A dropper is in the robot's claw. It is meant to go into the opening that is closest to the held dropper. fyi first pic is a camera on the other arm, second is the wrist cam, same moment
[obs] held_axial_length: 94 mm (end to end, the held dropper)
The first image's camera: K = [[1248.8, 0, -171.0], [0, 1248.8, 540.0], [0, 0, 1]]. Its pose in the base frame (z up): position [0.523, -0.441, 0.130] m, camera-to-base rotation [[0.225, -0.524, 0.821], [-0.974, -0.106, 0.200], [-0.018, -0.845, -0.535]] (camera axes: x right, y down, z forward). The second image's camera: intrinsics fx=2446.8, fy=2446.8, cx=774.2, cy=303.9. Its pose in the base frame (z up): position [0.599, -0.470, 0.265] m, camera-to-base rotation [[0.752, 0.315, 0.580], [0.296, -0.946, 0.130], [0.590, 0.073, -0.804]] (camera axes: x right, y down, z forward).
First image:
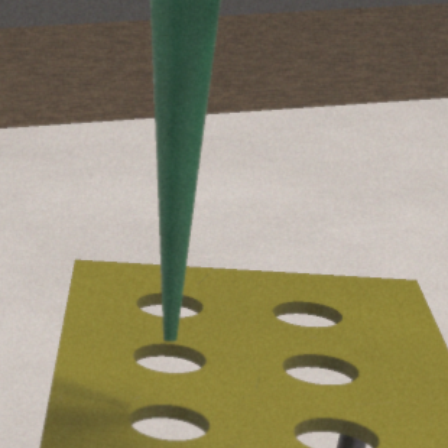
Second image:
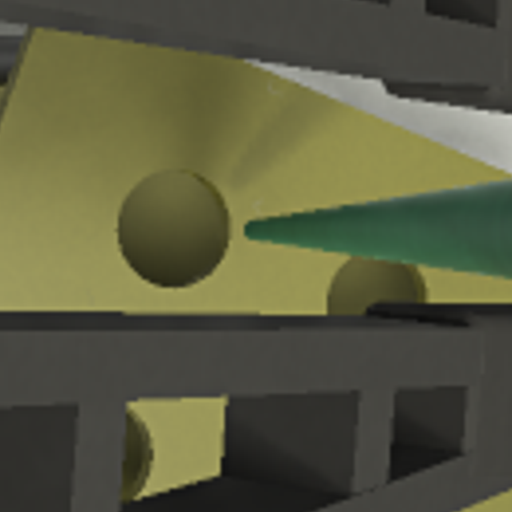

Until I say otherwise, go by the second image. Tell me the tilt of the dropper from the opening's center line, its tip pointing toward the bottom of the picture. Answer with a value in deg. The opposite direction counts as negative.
4
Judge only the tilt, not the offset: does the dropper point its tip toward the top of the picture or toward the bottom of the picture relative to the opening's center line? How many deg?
4° down
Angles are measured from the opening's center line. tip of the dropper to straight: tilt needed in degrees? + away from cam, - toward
+5°
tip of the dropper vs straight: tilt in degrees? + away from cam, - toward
-5°
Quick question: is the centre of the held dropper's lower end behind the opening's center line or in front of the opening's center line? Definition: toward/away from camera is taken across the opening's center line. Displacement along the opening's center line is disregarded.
behind
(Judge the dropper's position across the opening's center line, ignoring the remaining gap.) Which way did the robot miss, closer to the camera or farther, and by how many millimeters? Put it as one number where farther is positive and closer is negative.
+2.5 mm
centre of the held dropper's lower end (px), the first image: (170, 339)
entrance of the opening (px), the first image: (169, 421)
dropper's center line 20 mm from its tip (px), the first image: (176, 191)
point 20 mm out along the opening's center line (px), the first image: (188, 285)
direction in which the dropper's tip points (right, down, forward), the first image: [0.08, 0.89, 0.45]
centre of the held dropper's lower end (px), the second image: (252, 230)
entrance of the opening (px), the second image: (174, 228)
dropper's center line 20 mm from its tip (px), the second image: (375, 229)
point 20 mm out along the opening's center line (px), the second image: (266, 240)
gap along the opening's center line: 11.2 mm
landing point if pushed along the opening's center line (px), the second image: (201, 224)
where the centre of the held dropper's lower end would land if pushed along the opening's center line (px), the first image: (159, 413)
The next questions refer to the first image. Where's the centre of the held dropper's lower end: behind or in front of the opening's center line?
behind
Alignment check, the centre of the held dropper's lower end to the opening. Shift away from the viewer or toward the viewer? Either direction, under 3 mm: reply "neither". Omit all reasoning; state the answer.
neither
